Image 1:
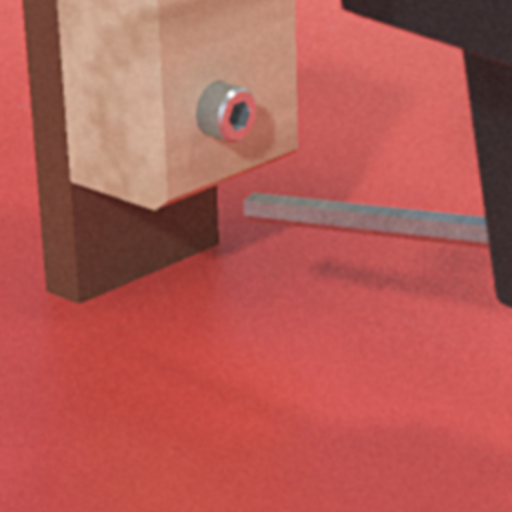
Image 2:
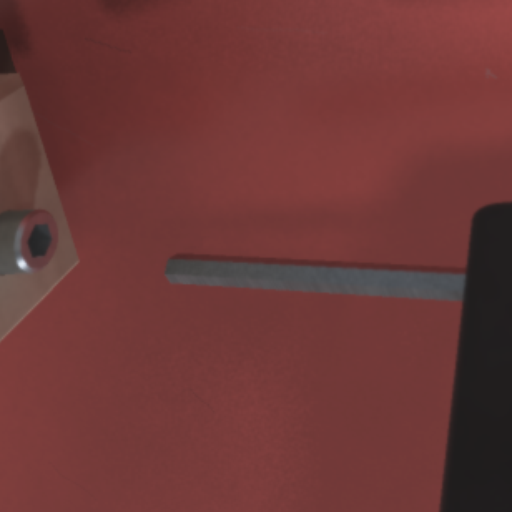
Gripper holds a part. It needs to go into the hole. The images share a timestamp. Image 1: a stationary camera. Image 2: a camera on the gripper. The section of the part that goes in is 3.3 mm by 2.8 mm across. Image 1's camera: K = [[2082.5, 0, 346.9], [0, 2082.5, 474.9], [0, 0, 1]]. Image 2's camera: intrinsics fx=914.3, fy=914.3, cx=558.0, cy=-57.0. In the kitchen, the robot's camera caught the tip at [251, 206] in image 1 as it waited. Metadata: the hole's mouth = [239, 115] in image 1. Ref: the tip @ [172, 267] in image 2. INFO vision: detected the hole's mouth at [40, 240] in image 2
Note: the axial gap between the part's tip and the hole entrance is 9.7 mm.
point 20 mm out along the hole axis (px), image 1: [369, 153]
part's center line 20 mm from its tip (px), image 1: [386, 221]
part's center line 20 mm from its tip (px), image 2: [325, 276]
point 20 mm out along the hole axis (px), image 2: [213, 230]
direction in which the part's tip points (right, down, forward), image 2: [-0.95, 0.06, 0.30]
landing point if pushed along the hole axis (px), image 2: [96, 271]
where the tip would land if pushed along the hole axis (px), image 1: [190, 187]
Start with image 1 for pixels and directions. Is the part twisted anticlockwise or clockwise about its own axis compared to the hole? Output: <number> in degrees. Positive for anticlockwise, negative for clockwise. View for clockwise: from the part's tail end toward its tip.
17
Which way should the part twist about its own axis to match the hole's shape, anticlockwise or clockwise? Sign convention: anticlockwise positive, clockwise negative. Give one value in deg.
-17
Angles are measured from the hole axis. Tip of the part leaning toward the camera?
No
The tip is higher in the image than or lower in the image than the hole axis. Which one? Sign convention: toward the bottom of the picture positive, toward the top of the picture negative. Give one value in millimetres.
10
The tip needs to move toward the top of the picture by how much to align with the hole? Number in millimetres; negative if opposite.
10
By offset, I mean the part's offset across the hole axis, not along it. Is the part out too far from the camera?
No
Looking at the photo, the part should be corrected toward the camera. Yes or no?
No
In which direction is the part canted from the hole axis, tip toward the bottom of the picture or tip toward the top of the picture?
down
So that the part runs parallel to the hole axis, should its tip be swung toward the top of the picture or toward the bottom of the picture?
up
